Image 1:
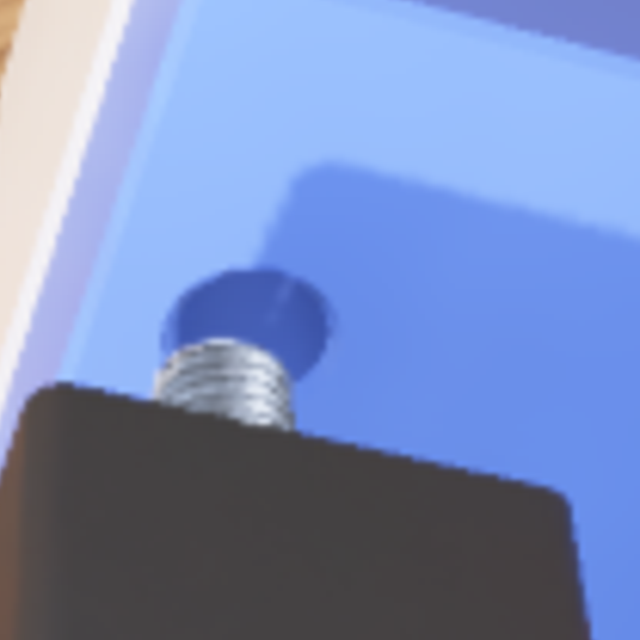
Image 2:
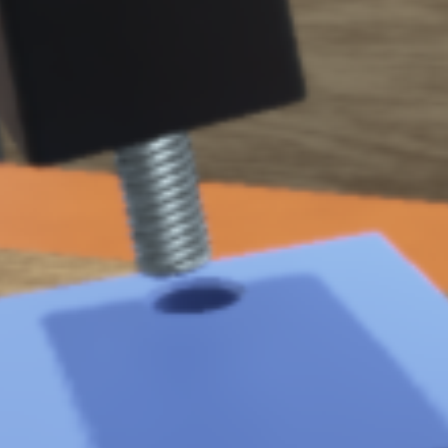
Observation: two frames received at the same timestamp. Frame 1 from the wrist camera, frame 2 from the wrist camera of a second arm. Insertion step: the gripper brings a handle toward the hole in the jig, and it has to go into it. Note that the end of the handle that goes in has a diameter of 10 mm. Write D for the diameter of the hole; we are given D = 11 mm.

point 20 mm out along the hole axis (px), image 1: (263, 526)
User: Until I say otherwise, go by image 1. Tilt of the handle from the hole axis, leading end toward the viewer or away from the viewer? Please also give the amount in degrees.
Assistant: 5 degrees toward
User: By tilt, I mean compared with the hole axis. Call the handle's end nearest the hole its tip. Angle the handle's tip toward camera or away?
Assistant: away
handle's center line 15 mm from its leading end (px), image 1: (226, 547)
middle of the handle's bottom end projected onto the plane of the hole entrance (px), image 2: (178, 293)
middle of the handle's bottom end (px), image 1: (221, 389)
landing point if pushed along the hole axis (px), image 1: (219, 355)
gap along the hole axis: 4.0 mm
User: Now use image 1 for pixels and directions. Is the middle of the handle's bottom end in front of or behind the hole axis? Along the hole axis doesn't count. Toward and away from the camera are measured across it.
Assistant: behind
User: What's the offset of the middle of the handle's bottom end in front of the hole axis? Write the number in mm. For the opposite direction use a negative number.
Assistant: -1.0
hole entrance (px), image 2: (194, 295)
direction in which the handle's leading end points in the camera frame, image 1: [0.01, -0.57, 0.82]
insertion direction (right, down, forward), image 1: [0.00, -0.49, 0.87]
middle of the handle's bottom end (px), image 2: (174, 263)
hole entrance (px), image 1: (251, 341)
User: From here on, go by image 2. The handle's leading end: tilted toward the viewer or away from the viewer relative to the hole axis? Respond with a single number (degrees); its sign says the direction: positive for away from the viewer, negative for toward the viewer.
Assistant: 2
